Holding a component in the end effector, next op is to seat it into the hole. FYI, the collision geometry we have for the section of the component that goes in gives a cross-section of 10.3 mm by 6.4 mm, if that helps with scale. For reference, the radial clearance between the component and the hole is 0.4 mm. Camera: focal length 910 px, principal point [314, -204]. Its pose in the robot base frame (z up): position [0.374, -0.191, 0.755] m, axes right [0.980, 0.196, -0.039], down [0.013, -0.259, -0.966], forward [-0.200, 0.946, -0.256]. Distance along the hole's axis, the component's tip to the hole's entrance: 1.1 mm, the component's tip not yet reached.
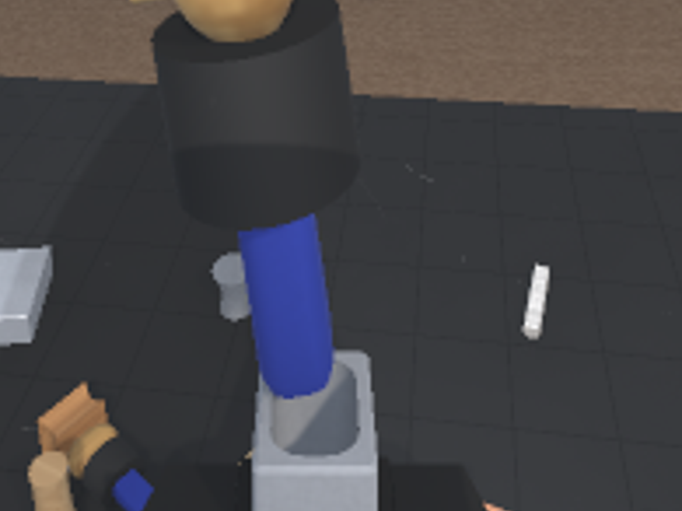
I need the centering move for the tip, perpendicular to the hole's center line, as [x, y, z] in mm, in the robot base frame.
[2.0, -3.2, 0.6]
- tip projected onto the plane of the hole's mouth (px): [299, 374]
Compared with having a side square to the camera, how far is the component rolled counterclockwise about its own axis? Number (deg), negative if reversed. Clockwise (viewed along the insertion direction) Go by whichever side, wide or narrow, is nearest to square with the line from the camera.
-5
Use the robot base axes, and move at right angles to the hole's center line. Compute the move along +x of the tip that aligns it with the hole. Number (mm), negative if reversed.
2
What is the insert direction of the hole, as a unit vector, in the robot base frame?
[0.00, -0.20, -0.98]
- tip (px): [299, 362]
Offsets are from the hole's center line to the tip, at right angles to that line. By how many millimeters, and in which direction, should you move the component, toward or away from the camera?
4 mm toward the camera
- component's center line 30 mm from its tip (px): [248, 33]
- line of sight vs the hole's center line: 53 deg
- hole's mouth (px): [314, 403]
